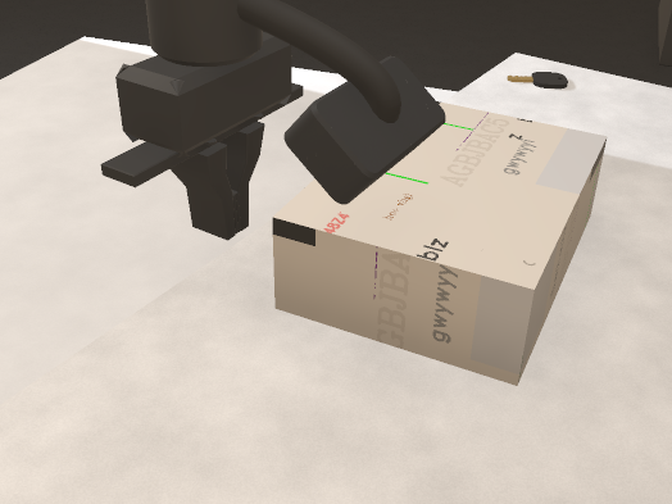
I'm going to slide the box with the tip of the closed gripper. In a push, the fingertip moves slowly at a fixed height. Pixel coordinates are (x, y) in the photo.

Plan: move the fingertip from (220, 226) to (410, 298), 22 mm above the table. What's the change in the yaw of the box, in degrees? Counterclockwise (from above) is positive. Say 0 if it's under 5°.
36
